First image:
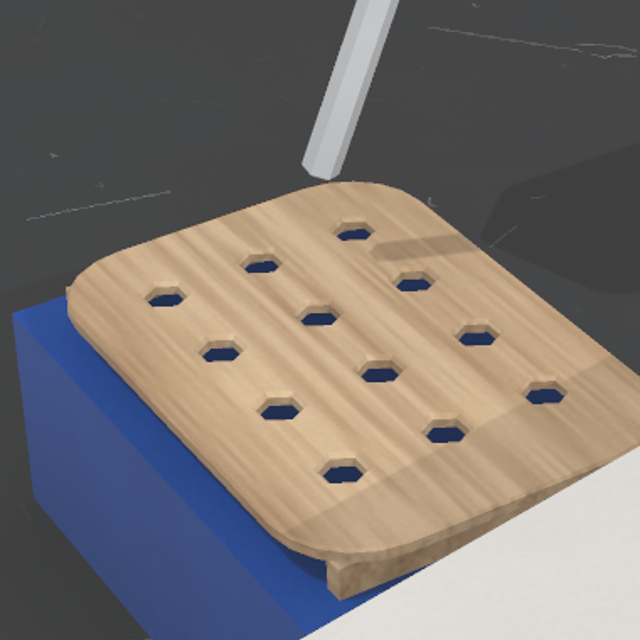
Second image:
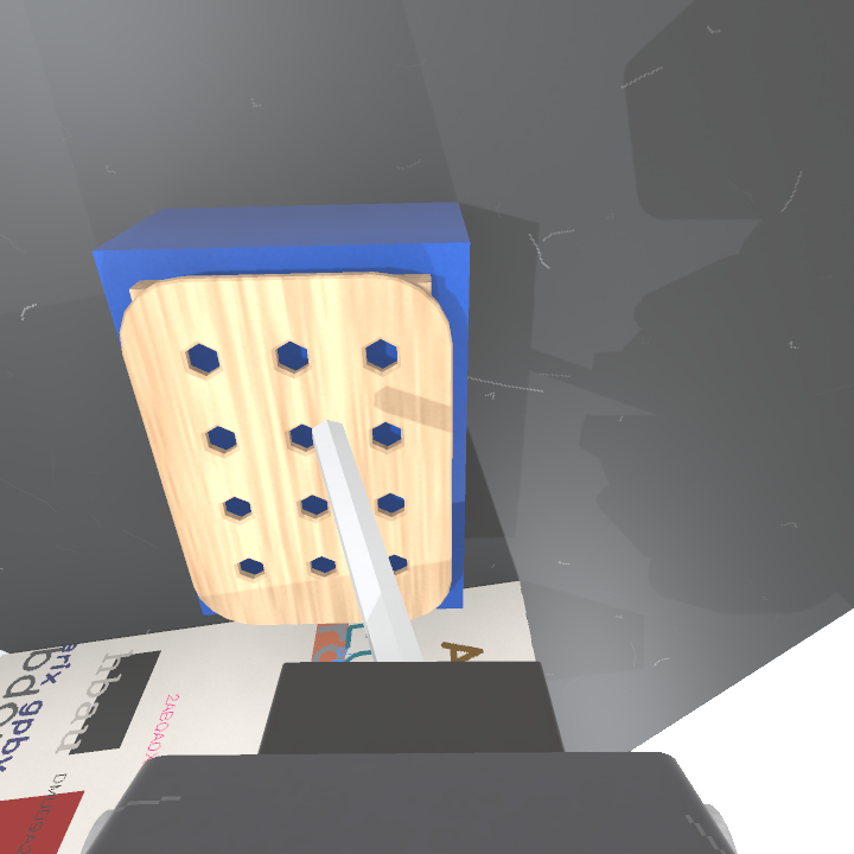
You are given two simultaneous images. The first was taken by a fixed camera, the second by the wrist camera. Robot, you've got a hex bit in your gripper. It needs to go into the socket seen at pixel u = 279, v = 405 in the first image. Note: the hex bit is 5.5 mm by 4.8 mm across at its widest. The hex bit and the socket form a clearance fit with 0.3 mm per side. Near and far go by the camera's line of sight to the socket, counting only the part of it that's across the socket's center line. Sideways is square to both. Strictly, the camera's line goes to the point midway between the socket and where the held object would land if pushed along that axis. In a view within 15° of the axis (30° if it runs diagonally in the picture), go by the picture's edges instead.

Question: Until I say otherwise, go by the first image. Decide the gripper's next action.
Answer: Swing the hex bit's back end 20° left, pivoting on its leading end. Shift the hex bit 7.6 mm left and 34.9 mm closer to the camera. Then push it straight in.
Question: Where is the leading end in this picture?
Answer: (319, 171)
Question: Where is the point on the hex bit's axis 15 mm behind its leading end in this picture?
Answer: (350, 80)
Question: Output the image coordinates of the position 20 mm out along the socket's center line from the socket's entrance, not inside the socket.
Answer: (270, 276)
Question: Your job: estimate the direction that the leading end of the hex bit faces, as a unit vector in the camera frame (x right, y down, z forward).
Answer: [-0.28, 0.86, 0.43]
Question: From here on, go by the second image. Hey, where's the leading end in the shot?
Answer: (327, 431)
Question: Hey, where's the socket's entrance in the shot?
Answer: (236, 510)
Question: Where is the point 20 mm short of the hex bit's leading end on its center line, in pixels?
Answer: (356, 526)
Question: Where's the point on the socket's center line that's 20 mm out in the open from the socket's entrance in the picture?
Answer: (207, 585)
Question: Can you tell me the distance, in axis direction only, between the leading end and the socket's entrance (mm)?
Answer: 15.0
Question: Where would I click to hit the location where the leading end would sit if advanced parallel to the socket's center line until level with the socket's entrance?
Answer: (337, 387)
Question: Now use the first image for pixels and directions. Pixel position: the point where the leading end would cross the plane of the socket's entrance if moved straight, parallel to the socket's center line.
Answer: (325, 261)
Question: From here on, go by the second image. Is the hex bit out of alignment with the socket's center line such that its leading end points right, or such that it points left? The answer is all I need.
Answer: left
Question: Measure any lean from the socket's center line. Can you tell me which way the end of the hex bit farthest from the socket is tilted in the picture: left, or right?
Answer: Right
